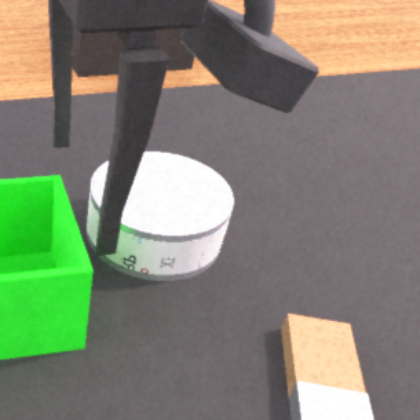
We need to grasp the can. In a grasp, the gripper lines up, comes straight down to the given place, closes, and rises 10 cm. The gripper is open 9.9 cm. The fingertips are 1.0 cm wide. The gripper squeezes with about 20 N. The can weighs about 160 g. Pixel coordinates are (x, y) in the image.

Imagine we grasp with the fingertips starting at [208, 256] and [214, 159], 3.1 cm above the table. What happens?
It slips out as the fingers close.
